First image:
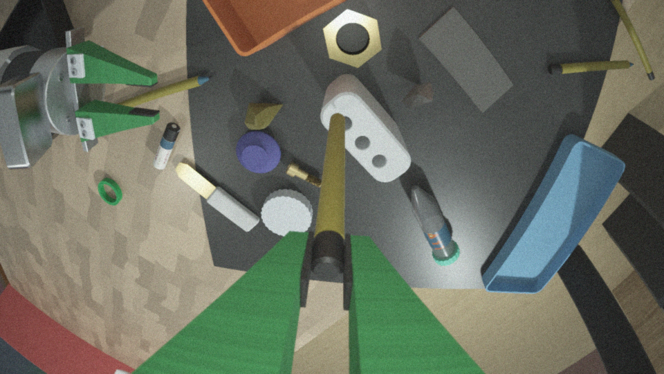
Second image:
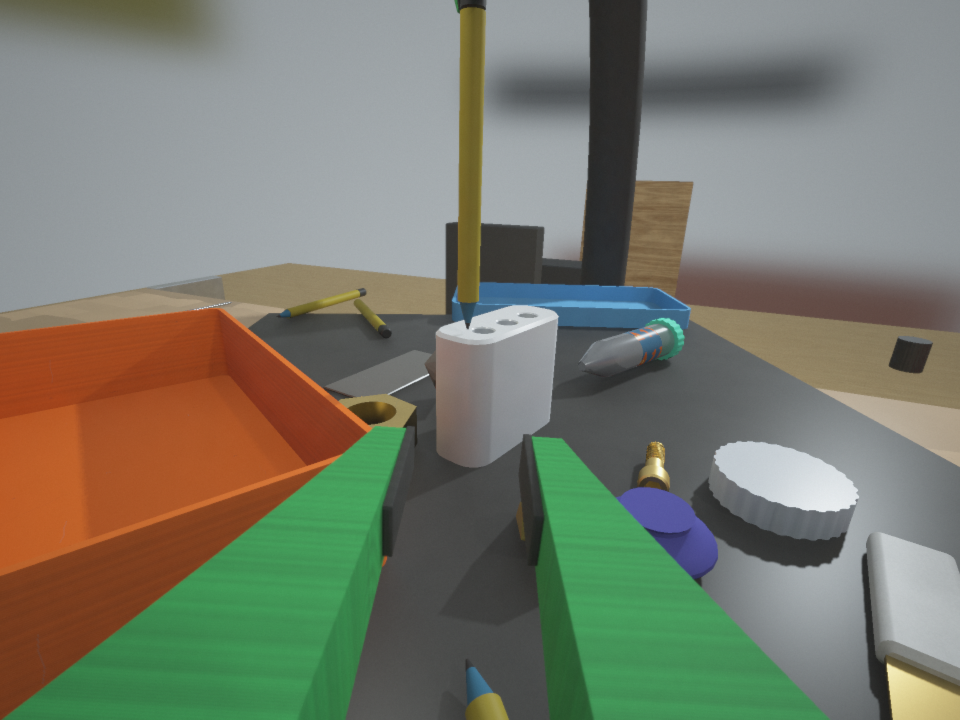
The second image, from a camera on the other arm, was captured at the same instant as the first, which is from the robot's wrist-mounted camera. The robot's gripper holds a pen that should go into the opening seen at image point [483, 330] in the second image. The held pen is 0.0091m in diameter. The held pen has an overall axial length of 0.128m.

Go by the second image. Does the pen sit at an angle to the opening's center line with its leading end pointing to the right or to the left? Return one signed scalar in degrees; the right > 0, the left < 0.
0
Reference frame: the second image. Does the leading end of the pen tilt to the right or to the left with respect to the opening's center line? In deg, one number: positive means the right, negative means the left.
0
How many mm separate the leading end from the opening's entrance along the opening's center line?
1.8 mm
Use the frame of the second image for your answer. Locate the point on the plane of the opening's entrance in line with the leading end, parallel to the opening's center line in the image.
(467, 333)
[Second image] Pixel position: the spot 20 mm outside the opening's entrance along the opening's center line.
(484, 285)
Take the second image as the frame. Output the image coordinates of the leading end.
(467, 329)
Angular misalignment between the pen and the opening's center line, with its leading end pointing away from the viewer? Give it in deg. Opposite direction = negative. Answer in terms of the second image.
0
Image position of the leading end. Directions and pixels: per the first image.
(338, 113)
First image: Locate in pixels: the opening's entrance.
(344, 123)
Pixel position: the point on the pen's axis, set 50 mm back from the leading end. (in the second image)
(469, 207)
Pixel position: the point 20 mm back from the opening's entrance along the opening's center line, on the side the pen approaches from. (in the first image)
(344, 135)
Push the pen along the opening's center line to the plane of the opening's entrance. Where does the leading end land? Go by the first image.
(338, 112)
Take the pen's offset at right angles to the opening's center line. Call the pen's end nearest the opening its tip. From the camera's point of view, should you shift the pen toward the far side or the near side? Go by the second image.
The far side
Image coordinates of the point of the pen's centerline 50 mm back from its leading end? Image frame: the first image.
(335, 146)
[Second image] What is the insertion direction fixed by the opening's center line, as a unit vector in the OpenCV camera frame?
[-0.03, 0.94, 0.34]
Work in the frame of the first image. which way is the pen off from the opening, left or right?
left
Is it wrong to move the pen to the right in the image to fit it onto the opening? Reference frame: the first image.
No
